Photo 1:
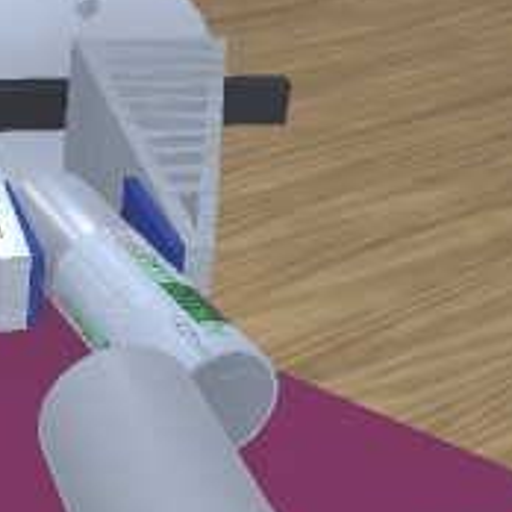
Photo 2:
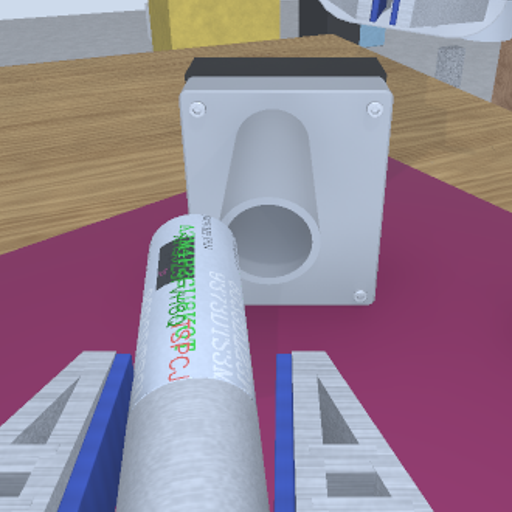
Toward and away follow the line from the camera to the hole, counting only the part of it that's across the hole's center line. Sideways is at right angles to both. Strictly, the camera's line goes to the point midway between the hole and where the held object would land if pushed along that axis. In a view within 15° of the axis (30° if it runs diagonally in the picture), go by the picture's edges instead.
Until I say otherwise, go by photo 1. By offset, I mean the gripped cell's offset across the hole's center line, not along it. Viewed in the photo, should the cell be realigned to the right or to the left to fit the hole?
Left
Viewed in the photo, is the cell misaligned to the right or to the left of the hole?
Right
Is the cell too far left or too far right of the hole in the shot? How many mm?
Right, 13 mm
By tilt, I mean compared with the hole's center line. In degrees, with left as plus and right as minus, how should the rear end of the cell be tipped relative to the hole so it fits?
-8°
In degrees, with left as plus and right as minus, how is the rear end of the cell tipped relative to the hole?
+8°
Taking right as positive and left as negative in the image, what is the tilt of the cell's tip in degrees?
8°
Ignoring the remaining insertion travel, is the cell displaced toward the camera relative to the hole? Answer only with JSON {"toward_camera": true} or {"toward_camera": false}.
{"toward_camera": false}
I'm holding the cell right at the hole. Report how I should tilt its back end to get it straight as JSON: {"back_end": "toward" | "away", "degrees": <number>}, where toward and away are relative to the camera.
{"back_end": "away", "degrees": 4}
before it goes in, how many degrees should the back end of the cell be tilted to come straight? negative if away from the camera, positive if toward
-4°
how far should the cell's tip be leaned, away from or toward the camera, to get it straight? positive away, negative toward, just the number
-4°
